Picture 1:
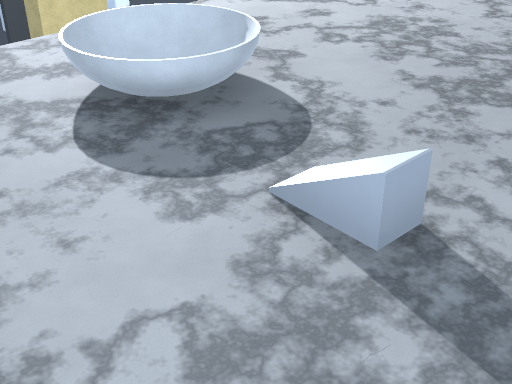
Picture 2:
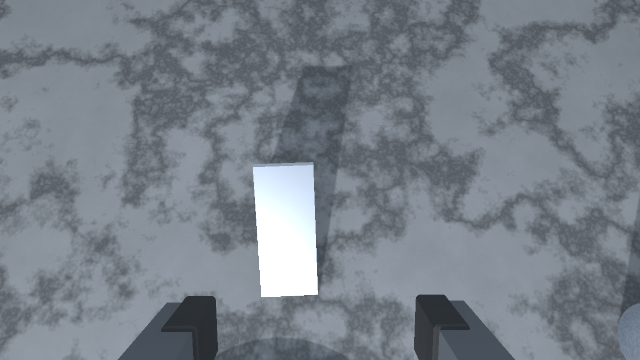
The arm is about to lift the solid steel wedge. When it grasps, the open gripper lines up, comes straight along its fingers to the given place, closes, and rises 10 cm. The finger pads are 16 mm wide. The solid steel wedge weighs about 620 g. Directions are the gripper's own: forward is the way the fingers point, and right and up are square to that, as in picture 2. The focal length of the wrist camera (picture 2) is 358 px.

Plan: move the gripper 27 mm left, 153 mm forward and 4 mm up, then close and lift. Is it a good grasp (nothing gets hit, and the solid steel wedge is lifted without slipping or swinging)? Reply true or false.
true
